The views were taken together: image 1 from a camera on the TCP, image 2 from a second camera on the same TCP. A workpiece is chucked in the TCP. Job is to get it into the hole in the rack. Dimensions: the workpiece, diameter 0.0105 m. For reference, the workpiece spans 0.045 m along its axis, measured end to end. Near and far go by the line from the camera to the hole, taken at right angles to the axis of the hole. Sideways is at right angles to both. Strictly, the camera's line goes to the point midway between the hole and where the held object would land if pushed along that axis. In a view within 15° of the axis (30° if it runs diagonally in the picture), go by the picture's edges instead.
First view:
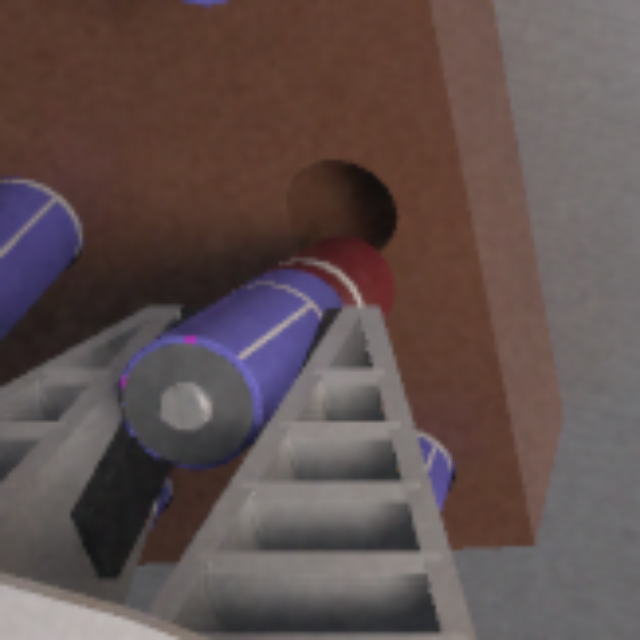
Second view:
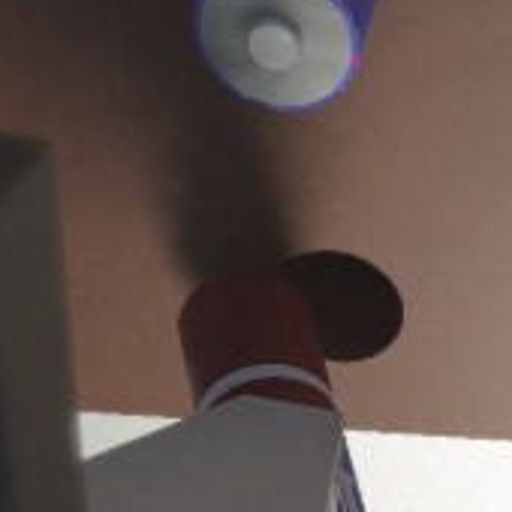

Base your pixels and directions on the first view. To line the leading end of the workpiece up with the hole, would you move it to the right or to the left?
left
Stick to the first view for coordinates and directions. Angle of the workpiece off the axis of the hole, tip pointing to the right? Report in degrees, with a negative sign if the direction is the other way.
8
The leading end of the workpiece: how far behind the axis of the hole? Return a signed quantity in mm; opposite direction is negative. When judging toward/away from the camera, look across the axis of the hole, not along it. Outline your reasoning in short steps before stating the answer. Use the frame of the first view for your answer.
The first view: tip at [344, 285], hole at [342, 210]
The second view: tip at [245, 321], hole at [336, 307]
Let g be the gap along the axis, d the offset away from the first view's camera, and s the offset to the right in the first view
s ≈ 3.8 mm
In the first view it looks 6.6 mm out along the axis: 0.5 g + 0.87 d - 0.02 s = 6.6
In the second view it looks 3.1 mm out along the axis: 0.56 g - 0.33 d + 0.76 s = 3.1
Solving: g = 3.7 mm, d = 5.6 mm
Answer: 5.6
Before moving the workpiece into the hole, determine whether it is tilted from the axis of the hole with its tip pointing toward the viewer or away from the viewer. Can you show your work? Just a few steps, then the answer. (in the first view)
Tip at [344, 285]
30 mm back along its center line: [250, 357]
If it were straight, that would be at [257, 451]
The difference has a component of 71.7 px toward the viewer
At about 9.45 px/mm, that's 71.7 / 9.45 = 7.6 mm
Its back end leans asin(7.6 / 30) = 15° that way, so its tip points away from the viewer
Answer: away
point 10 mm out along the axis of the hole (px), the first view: [316, 254]
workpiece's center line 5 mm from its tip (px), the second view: [253, 357]
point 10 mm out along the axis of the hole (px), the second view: [319, 373]
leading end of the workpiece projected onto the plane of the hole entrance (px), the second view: [252, 297]
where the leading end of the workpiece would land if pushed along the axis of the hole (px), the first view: [353, 268]
